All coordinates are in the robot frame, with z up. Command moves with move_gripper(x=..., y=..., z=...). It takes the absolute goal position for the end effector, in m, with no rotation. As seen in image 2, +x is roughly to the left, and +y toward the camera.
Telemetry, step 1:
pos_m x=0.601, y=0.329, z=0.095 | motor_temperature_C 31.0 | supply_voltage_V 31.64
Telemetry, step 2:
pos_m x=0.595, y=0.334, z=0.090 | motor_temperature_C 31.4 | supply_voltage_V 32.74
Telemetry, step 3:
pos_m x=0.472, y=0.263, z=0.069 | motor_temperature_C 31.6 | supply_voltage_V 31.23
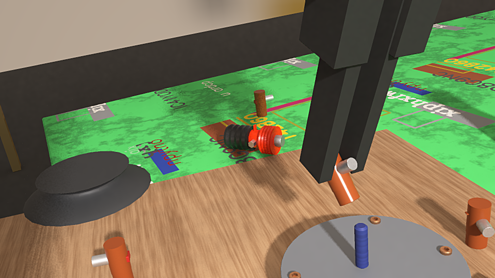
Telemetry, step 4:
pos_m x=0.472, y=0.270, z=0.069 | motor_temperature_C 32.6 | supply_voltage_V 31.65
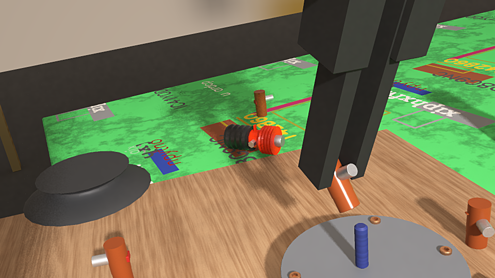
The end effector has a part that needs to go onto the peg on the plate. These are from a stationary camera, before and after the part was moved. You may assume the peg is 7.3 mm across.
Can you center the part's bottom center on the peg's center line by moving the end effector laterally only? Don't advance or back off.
move_gripper(x=0.467, y=0.278, z=0.069)
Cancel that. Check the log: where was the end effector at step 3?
x=0.472, y=0.263, z=0.069
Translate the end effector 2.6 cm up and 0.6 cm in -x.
move_gripper(x=0.466, y=0.270, z=0.095)
